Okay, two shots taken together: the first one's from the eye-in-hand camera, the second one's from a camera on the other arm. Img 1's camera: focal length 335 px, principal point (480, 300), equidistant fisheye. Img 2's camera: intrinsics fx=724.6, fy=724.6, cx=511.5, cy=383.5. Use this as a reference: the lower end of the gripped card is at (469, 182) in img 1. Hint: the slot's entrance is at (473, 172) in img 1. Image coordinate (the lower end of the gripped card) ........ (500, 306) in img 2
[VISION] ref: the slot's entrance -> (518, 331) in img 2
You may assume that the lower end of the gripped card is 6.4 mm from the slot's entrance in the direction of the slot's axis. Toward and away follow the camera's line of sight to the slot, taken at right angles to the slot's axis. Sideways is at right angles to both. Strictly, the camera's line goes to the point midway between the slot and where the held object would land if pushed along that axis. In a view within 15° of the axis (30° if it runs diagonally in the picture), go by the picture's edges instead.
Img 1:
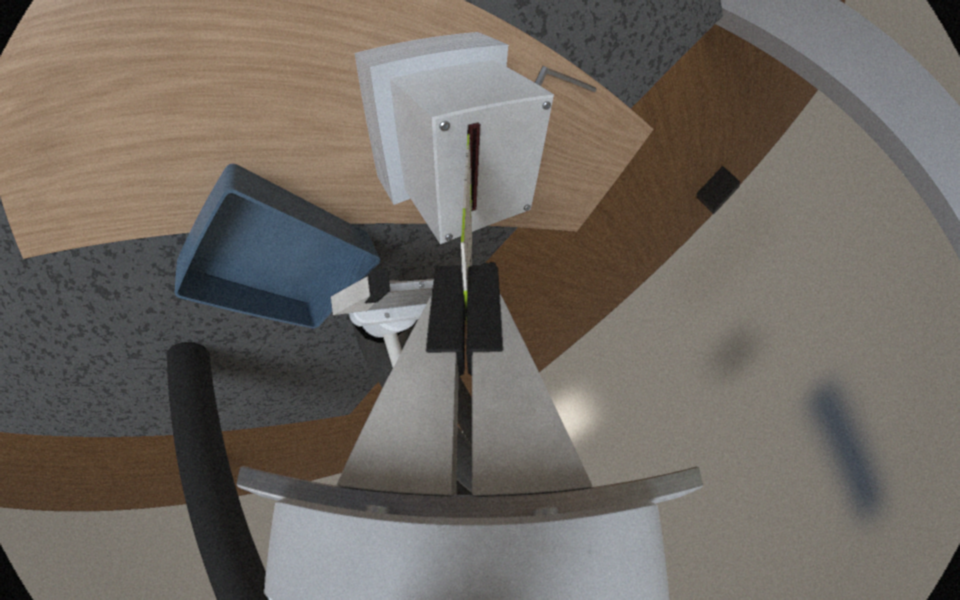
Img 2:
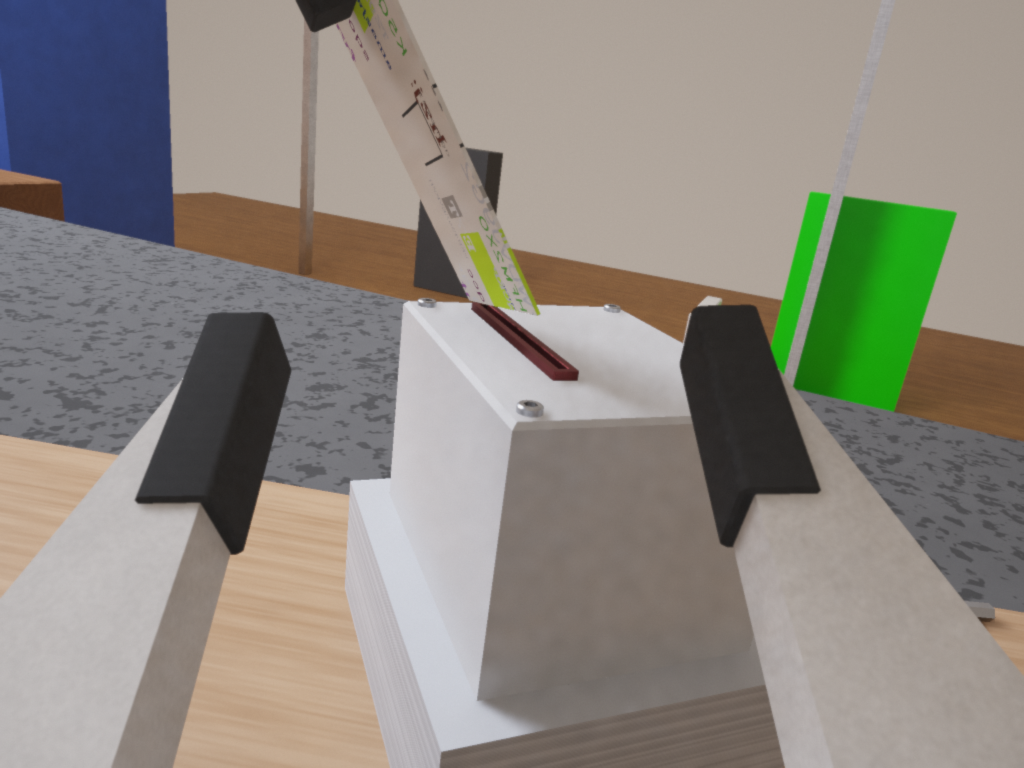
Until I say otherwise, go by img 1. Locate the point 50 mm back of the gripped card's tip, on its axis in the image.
(468, 240)

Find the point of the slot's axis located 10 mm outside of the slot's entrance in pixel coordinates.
(482, 182)

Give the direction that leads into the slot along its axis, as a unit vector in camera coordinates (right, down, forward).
[-0.50, -0.75, 0.43]

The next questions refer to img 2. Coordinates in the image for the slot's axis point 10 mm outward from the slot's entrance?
(523, 293)

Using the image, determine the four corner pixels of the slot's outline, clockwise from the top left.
(479, 303), (487, 303), (568, 368), (558, 368)

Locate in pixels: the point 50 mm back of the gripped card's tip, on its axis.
(407, 109)

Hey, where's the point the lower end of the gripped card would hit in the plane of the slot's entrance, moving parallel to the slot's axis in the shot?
(497, 331)

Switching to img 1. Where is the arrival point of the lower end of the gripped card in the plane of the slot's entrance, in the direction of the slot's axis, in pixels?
(464, 175)

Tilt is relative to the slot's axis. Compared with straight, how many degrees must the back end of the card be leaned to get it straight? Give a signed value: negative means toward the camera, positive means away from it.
+26°

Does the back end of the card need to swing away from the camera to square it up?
Yes

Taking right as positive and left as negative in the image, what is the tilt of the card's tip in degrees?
18°

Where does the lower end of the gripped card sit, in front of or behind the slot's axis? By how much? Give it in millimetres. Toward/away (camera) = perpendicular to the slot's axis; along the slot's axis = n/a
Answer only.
In front, 3 mm

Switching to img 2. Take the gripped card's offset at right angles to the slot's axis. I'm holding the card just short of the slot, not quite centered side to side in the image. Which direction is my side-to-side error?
Leftward.

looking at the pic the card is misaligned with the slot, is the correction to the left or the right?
to the right
